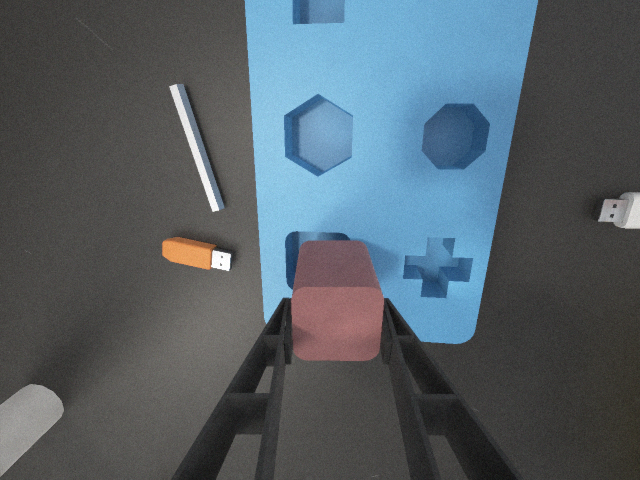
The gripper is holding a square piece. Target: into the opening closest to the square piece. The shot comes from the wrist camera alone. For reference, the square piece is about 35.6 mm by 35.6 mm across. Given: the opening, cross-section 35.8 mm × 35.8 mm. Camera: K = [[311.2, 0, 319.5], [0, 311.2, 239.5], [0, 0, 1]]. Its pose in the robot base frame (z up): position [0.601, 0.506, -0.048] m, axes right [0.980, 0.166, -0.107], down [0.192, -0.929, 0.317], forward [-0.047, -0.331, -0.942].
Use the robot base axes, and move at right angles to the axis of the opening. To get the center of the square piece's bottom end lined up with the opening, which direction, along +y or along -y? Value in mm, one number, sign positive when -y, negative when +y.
-0.9
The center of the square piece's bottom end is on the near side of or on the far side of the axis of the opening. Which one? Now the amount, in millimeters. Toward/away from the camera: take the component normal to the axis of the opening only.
0.6 mm to the far side
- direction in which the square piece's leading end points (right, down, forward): [0.00, -0.38, 0.93]
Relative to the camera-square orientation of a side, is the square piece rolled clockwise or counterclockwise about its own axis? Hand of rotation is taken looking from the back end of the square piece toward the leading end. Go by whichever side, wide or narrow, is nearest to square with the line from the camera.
clockwise
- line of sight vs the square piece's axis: 28°
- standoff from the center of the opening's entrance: 4.4 mm
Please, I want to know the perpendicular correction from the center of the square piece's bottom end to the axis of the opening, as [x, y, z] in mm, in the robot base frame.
[-9.0, 0.9, 0.0]
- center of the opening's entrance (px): (317, 263)
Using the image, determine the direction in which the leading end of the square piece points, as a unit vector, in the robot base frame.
[-0.11, 0.04, -0.99]
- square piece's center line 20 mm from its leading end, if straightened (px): (330, 288)
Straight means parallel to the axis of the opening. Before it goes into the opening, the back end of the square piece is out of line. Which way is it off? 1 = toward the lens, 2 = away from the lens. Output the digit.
2
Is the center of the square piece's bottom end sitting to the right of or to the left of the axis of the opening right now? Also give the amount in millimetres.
9.0 mm right
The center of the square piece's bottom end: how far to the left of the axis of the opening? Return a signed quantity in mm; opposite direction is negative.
-9.0
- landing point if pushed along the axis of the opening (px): (333, 267)
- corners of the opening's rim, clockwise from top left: (284, 230), (351, 233), (349, 294), (286, 290)
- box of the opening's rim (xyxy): [284, 230, 351, 294]
